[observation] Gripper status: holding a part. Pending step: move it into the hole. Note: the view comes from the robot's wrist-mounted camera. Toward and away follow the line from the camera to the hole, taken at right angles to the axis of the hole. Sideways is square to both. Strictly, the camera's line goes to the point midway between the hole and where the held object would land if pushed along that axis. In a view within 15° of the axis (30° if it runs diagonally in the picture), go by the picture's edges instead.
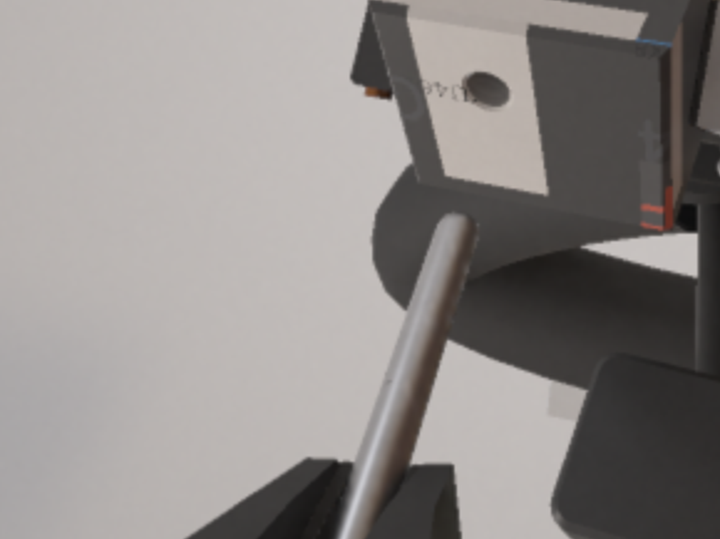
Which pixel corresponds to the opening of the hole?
(487, 91)
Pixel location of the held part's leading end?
(462, 216)
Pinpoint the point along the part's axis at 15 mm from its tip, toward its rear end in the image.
(416, 359)
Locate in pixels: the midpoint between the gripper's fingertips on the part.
(390, 499)
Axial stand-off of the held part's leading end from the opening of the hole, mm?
19.5 mm
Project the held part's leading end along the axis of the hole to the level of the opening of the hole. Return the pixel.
(536, 86)
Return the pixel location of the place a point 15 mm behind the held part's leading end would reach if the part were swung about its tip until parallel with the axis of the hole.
(383, 354)
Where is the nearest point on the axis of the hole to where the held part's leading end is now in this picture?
(405, 219)
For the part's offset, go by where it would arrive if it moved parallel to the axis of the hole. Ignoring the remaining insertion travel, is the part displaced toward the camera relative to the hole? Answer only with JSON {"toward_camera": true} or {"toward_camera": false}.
{"toward_camera": true}
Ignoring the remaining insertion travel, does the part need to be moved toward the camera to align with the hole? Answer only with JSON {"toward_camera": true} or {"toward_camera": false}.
{"toward_camera": false}
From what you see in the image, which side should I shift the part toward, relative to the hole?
The left
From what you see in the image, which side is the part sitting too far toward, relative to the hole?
The right
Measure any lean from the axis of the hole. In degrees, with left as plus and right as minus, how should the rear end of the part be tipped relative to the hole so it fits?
+10°
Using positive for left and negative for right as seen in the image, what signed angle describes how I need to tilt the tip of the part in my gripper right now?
-10°
